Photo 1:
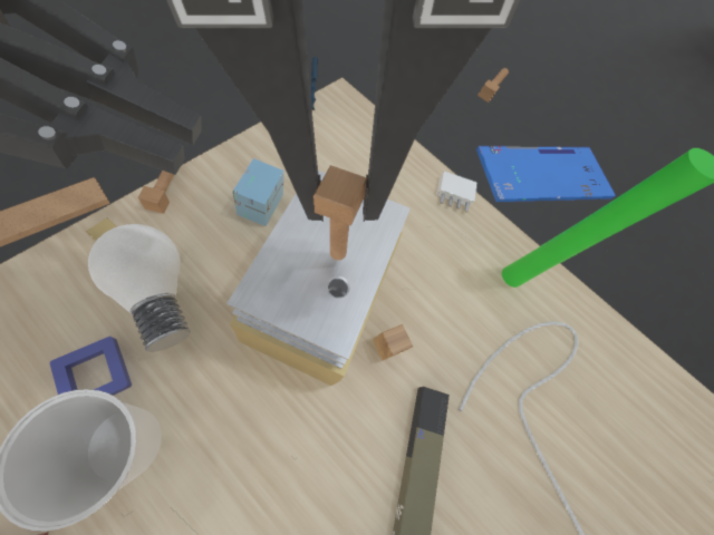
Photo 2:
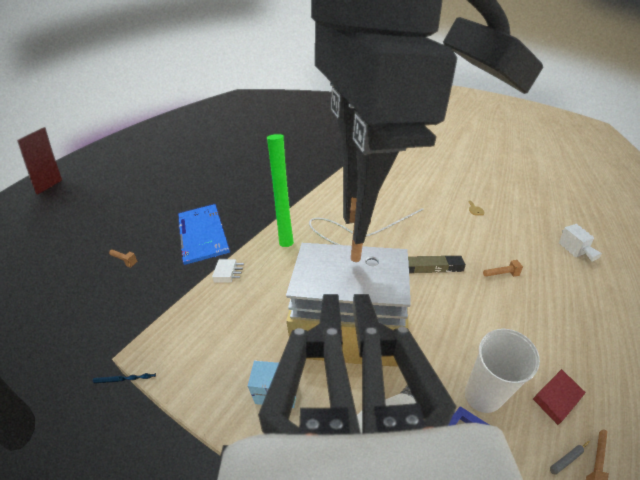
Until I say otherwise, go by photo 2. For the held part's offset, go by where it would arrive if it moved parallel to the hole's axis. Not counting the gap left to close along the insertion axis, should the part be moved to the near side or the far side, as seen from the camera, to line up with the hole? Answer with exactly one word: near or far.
far

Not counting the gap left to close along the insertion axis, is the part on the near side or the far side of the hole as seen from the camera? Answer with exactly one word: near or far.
near

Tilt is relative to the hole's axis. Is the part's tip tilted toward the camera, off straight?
No.

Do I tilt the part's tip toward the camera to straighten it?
Yes.

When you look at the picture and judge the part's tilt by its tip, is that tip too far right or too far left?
The tip is too far left.

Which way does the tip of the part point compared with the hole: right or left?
Left

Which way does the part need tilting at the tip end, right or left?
Right

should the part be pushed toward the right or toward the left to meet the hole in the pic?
toward the right

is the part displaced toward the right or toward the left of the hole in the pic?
toward the left
